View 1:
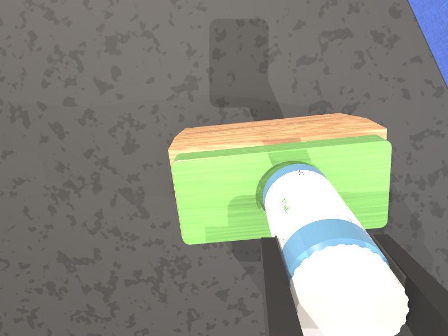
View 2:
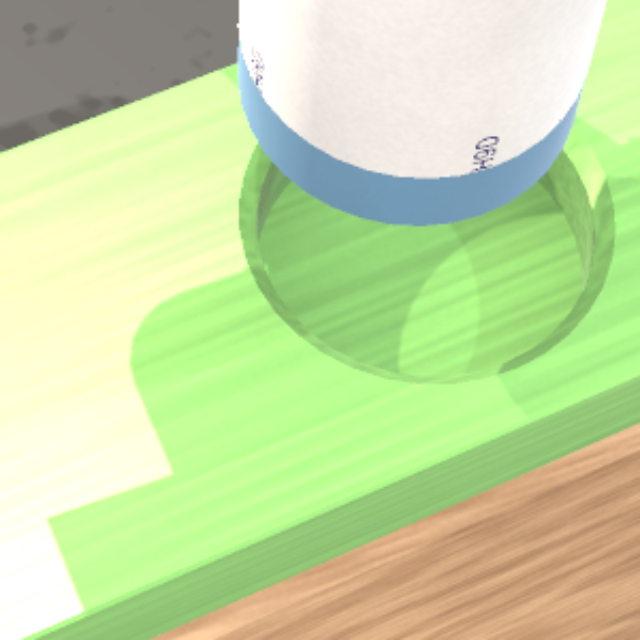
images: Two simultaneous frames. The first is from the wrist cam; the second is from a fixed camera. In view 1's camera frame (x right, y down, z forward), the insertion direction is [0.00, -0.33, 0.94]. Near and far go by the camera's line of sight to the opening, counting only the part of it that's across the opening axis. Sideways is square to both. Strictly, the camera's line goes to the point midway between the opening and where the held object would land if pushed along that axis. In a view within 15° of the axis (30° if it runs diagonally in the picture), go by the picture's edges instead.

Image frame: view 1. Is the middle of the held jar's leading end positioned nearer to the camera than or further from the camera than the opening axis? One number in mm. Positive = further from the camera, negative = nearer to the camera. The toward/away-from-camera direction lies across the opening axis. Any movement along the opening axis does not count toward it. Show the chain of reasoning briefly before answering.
View 1: leading end at [296, 194], opening at [291, 194]
View 2: leading end at [407, 87], opening at [428, 216]
Let g be the gap along the axis, d the offset away from view 1's camera, and s the offset to the right in view 1
s ≈ 2.4 mm
In view 1 it looks 0.6 mm out along the axis: 0.44 g + 0.9 d - 0.01 s = 0.6
In view 2 it looks 13.1 mm out along the axis: 0.53 g - 0.48 d + 0.7 s = 13.1
Solving: g = 15.4 mm, d = -6.8 mm
So: -6.8

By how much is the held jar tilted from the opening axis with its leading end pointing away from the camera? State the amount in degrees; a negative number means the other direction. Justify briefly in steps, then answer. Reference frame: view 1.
If it were straight, the held jar would be seen about 26° from end-on
It's seen about 27° from end-on
Its tail end leans 27 - 26 = 1° further from the camera, so its leading end points nearer to the camera
So: -1
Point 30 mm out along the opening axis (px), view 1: [302, 218]
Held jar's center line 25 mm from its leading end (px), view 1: [306, 216]
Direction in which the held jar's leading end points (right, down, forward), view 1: [0.00, -0.35, 0.94]
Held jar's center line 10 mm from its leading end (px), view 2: [415, 32]
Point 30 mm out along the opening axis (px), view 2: [451, 56]
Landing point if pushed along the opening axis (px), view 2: [397, 166]
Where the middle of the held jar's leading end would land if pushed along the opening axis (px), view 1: [290, 183]
